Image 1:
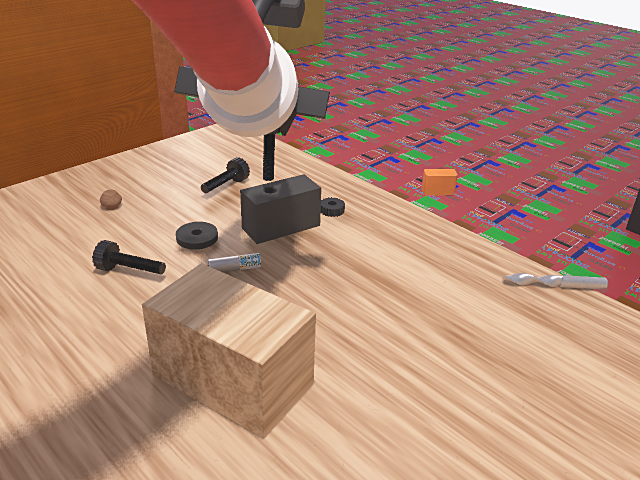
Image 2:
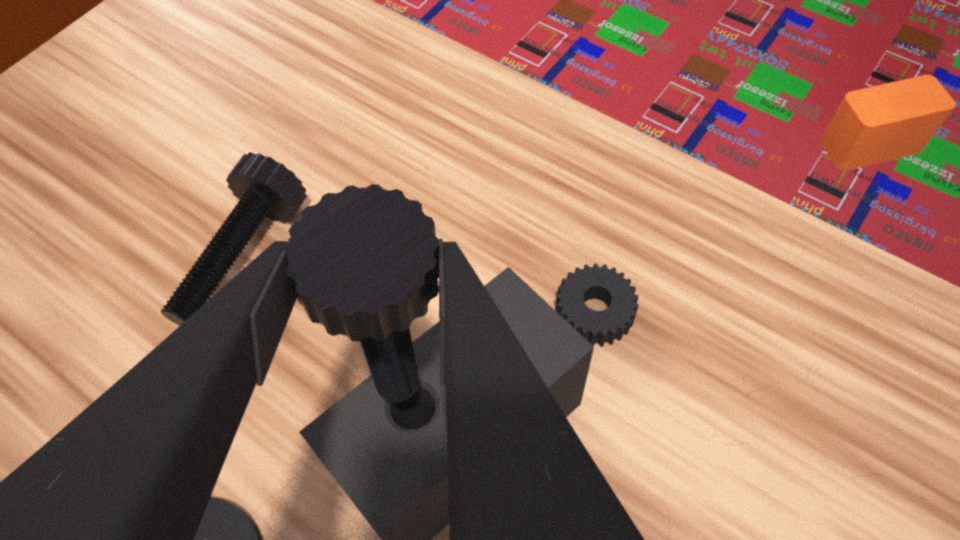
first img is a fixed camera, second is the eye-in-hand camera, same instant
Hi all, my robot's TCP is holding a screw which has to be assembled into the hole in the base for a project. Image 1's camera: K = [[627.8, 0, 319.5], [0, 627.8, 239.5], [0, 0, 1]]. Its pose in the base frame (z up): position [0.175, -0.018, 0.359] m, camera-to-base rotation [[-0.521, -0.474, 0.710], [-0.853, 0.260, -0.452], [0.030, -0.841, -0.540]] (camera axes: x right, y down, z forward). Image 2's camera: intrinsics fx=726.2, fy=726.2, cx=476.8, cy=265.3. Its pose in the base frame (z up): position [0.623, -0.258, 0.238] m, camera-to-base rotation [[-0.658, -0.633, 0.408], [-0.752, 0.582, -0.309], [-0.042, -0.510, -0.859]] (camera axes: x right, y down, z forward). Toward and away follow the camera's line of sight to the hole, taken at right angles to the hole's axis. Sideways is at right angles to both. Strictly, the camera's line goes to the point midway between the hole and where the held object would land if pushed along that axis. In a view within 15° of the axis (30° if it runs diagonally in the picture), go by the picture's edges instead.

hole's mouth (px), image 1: [270, 189]
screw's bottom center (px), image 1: [268, 178]
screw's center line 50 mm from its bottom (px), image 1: [269, 134]
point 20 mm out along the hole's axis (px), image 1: [270, 172]
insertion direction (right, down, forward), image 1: [-0.03, 0.84, 0.54]
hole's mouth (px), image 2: [412, 405]
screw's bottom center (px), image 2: [397, 381]
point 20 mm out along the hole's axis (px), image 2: [402, 378]
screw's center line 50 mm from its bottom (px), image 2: [372, 290]
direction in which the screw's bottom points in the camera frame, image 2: [0.00, 0.51, 0.86]
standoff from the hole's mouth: 11.3 mm
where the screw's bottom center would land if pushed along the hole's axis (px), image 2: [402, 396]
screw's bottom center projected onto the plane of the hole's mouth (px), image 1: [268, 188]
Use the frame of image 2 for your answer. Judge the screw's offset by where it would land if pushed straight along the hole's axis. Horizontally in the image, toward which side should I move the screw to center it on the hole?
The right.
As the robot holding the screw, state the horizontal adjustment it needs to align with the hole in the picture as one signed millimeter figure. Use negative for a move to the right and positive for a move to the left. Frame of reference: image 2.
-1.6 mm
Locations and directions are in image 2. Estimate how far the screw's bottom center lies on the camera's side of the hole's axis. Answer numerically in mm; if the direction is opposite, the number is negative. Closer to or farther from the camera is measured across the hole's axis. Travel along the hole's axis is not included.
-3.4
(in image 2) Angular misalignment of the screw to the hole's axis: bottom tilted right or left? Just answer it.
left
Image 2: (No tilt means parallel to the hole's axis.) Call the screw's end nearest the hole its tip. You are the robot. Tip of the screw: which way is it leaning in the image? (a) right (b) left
b
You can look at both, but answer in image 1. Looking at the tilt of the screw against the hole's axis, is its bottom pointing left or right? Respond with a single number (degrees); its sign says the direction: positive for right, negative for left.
-2.1
